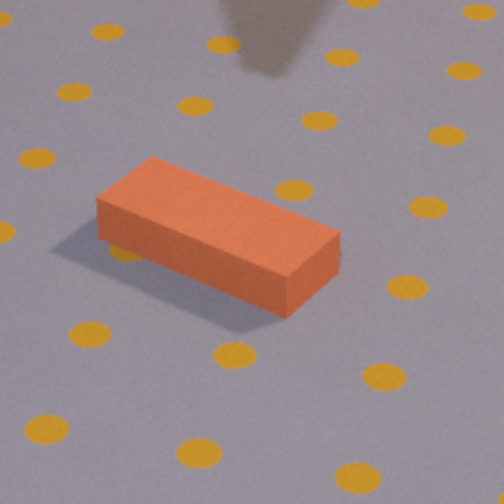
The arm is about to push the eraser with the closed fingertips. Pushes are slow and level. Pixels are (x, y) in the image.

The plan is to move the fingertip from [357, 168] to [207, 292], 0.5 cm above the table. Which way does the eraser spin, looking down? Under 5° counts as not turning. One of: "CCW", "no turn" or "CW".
CW
